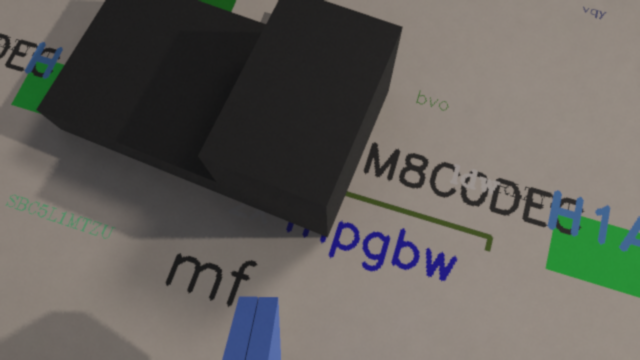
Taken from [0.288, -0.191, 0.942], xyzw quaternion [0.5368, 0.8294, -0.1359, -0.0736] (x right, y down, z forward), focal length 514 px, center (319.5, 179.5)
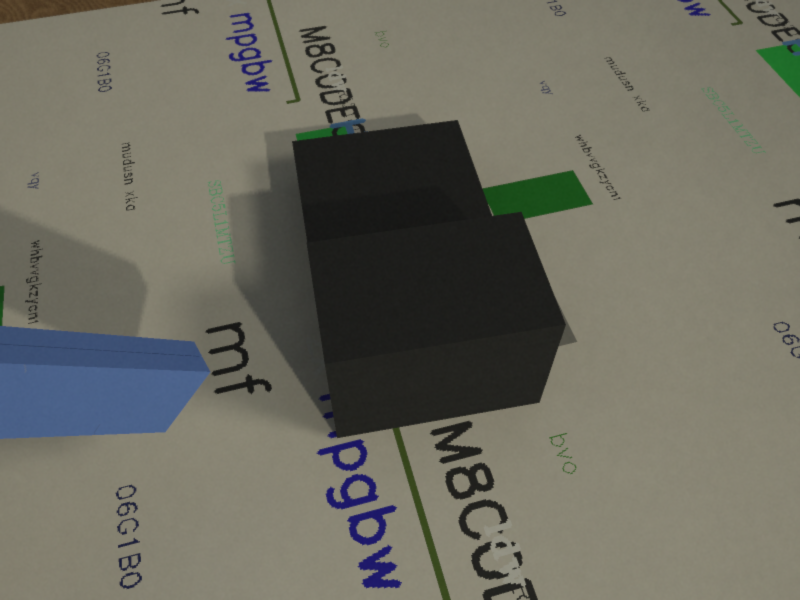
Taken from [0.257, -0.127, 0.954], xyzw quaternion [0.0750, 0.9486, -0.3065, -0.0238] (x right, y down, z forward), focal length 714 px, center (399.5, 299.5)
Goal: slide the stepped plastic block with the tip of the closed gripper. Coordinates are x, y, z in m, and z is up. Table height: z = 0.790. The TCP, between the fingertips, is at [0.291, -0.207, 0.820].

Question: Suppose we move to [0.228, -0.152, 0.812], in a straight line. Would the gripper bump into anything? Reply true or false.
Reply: false

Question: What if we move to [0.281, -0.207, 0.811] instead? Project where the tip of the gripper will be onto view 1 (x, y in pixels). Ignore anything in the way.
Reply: [285, 287]

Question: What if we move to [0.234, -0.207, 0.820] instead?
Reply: [359, 116]
